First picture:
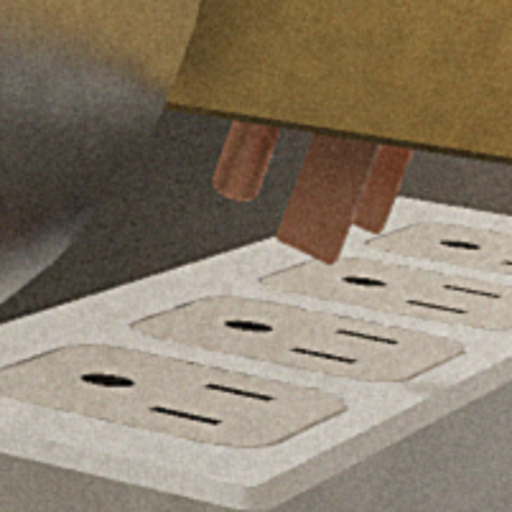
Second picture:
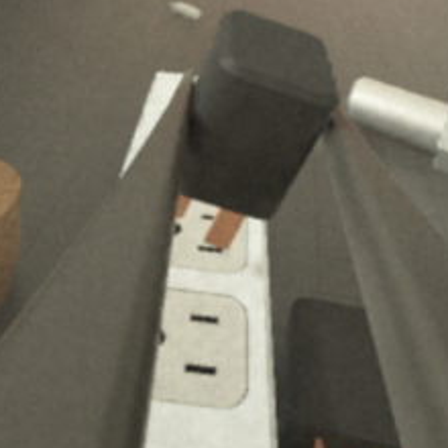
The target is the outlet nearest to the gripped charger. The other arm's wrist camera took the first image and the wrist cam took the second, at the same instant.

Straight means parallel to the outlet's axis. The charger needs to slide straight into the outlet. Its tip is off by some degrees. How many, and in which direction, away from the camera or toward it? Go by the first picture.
11 degrees, away from the camera.

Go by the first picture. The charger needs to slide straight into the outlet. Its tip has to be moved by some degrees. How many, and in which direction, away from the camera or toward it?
11 degrees, toward the camera.

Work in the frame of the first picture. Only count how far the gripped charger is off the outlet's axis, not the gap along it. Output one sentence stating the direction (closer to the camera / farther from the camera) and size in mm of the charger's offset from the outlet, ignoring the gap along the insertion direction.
The charger is 12 mm closer to the camera.

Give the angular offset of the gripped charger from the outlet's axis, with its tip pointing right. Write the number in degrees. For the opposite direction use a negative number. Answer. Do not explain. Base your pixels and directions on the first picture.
-12
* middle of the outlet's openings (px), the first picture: (300, 336)
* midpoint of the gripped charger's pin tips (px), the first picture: (284, 216)
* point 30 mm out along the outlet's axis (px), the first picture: (337, 55)
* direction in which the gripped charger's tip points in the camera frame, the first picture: [-0.25, 0.86, 0.45]
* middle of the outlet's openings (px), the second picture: (193, 231)
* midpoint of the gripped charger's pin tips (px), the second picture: (197, 219)
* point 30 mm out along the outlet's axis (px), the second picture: (201, 140)
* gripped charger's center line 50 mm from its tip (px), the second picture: (274, 61)
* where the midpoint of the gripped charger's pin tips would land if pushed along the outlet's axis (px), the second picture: (193, 263)
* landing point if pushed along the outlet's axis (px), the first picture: (265, 356)

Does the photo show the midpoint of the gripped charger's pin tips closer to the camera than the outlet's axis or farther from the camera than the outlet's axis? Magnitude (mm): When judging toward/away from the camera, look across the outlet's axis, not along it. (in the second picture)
closer, 12 mm

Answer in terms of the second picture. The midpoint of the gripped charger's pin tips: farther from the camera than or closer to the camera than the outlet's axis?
closer
